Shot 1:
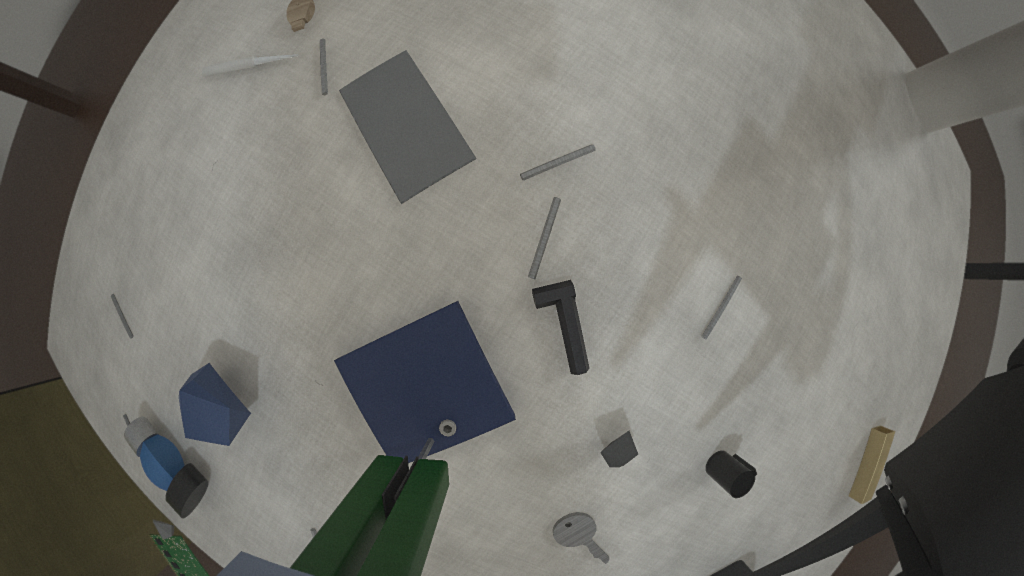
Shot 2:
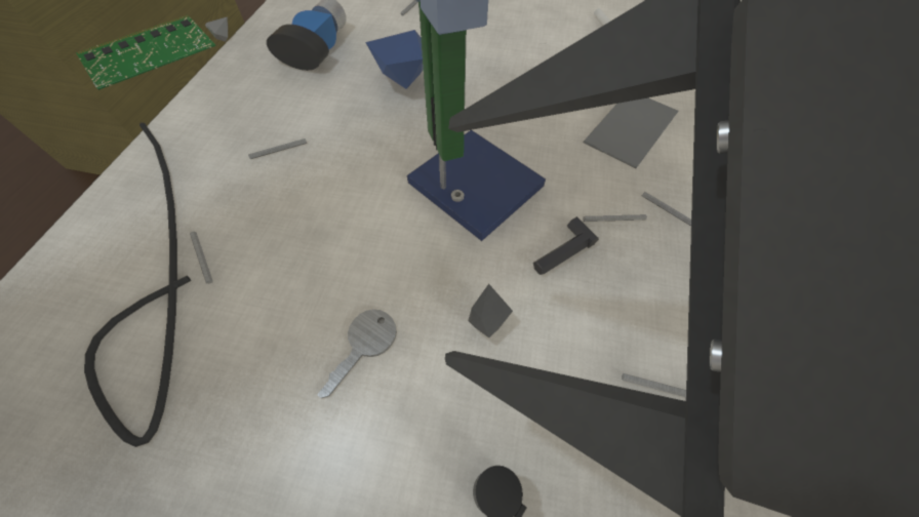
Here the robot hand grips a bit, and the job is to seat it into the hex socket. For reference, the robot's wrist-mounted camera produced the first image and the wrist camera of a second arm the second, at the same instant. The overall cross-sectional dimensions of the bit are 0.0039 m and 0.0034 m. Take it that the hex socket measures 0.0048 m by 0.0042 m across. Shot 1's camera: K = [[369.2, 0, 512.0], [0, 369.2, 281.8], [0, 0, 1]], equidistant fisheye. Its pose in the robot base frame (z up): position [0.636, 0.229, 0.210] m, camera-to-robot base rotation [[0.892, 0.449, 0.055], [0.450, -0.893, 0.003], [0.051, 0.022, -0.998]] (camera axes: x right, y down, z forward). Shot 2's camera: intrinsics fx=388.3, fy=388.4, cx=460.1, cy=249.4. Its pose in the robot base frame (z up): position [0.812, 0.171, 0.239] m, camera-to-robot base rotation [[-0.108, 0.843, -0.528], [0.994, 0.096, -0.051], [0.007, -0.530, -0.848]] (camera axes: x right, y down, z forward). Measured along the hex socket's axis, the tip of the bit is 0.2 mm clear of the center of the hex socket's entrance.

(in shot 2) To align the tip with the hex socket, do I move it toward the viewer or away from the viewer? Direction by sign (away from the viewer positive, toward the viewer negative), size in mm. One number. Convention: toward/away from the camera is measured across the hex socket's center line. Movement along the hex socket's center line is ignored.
-6.0
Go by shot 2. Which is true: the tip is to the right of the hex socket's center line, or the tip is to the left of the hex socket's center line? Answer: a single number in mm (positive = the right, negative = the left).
-9.1
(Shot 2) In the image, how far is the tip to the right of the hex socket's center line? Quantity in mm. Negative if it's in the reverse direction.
-9.1
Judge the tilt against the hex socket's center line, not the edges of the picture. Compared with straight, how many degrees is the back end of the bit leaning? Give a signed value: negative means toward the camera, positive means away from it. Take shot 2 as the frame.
+3°
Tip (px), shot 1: (430,441)
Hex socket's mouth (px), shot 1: (447,429)
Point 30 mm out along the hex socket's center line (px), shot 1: (439,458)
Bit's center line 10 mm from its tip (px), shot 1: (426,449)
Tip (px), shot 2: (443,187)
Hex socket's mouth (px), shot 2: (457,194)
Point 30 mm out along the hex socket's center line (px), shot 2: (457,160)
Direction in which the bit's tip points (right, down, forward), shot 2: [-0.01, 0.58, 0.82]
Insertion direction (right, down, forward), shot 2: [-0.01, 0.53, 0.85]
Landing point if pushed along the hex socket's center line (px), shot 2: (443,187)
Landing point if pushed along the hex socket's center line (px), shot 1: (430,440)
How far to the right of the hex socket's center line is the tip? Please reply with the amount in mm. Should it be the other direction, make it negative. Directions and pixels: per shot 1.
-5.9
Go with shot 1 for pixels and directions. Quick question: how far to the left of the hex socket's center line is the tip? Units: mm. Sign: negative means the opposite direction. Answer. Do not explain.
5.9
